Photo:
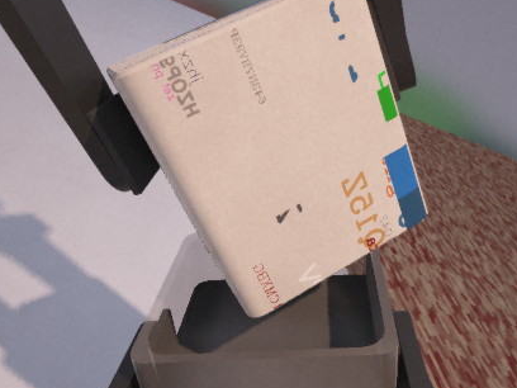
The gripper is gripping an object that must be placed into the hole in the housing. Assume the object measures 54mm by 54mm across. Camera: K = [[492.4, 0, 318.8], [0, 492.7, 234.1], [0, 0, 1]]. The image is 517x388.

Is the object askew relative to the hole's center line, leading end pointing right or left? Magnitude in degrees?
Right, 18°
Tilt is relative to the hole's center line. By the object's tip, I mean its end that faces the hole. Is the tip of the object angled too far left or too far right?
Too far right
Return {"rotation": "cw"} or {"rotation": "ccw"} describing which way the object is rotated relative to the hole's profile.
{"rotation": "ccw"}
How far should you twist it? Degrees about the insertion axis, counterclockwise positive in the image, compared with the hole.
-25
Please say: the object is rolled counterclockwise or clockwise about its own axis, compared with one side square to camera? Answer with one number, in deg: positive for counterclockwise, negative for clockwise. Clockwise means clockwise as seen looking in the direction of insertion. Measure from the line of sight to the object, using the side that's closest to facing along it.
13
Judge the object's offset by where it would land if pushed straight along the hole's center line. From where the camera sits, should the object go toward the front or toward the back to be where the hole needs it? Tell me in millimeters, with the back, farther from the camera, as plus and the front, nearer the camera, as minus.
-7.9 mm
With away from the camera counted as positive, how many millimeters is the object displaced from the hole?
7.9 mm
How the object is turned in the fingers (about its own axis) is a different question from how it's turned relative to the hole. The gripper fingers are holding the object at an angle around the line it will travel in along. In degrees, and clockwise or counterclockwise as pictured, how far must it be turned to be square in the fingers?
25 degrees, clockwise
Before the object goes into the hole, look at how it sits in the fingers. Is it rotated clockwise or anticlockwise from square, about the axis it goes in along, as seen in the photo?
It's rotated anticlockwise from square.
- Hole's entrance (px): (272,280)
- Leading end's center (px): (306,233)
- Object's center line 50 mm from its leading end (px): (234,68)
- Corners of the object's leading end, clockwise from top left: (207,247), (341,174), (430,216), (255,321)
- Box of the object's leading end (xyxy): [207, 174, 430, 321]
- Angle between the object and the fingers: 0°
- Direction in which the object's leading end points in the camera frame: [0.35, 0.82, 0.46]
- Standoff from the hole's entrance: 10.3 mm
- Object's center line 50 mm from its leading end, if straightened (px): (295,55)
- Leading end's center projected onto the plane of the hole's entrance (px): (308,263)
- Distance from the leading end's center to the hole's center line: 13.5 mm
